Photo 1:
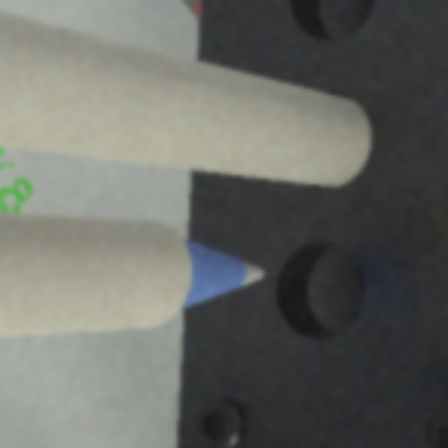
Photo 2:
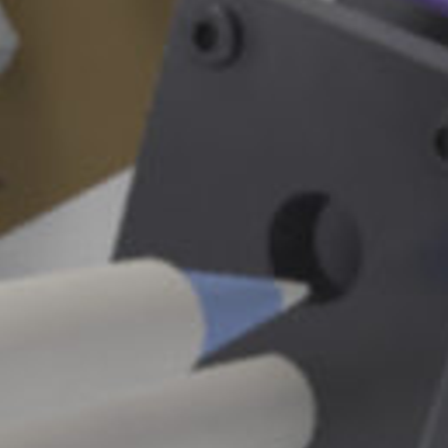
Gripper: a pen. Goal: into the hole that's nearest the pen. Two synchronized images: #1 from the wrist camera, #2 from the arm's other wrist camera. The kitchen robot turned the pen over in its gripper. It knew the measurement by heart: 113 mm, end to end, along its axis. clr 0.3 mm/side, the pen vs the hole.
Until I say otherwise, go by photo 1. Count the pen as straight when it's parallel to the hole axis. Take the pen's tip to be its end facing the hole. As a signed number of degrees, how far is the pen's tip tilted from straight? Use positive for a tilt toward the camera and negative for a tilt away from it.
+2°

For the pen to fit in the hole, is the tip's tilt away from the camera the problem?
No

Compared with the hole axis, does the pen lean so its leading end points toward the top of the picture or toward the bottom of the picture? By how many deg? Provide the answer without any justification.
0°

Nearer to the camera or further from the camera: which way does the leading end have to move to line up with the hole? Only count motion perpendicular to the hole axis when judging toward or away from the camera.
Nearer
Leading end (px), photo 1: [259, 273]
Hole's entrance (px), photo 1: [320, 290]
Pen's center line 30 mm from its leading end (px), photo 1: [75, 273]
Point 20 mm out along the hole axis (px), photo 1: [225, 293]
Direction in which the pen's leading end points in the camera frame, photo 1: [0.30, 0.14, 0.94]
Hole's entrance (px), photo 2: [314, 248]
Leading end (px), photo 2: [303, 290]
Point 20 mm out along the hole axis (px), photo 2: [164, 270]
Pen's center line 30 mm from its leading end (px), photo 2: [59, 342]
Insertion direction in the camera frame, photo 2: [0.43, -0.10, 0.90]
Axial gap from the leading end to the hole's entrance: 6 mm
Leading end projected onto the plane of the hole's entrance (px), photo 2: [344, 283]
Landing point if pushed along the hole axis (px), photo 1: [287, 273]

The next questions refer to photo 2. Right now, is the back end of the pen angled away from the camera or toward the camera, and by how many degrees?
Toward the camera, 2 degrees

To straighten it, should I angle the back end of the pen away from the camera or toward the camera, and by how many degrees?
Away from the camera, 2 degrees
